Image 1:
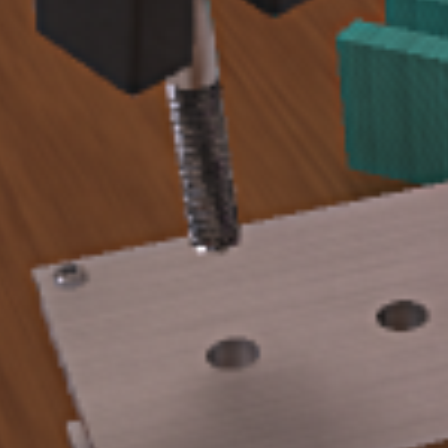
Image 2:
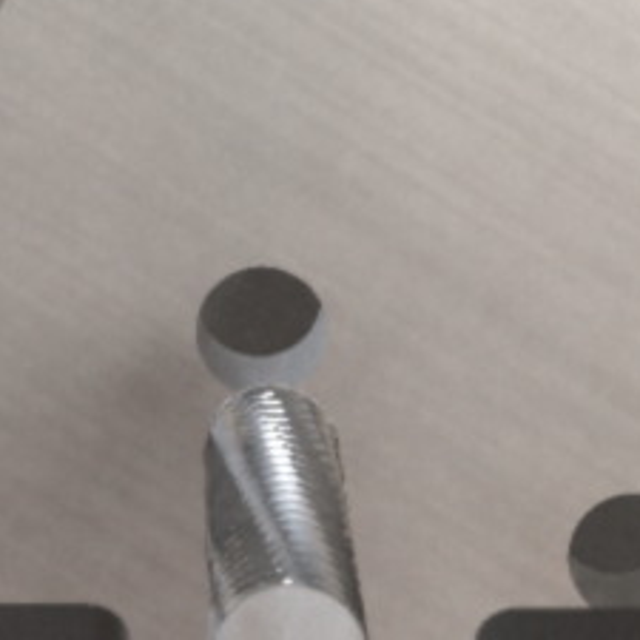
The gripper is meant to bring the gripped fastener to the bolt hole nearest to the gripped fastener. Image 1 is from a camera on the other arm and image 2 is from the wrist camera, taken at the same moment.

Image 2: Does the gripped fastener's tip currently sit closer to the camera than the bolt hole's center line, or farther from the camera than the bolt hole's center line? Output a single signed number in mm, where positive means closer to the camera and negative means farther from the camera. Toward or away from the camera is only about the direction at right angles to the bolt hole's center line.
0
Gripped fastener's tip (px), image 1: (215, 240)
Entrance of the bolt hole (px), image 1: (233, 354)
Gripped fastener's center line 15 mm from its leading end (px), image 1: (203, 156)
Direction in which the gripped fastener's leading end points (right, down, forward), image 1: [0.00, 0.73, 0.68]
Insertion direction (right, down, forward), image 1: [0.00, 0.73, 0.68]
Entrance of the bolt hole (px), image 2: (261, 331)
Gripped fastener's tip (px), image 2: (271, 448)
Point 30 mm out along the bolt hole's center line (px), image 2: (277, 508)
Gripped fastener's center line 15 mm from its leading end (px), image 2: (280, 552)
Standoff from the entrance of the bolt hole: 22 mm
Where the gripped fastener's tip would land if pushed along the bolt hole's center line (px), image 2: (260, 327)
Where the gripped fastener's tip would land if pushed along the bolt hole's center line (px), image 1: (231, 353)

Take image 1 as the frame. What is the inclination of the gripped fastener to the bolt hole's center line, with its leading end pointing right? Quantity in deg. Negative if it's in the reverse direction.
0

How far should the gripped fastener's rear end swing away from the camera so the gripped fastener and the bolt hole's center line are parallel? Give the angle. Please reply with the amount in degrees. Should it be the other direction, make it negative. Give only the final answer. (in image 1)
0
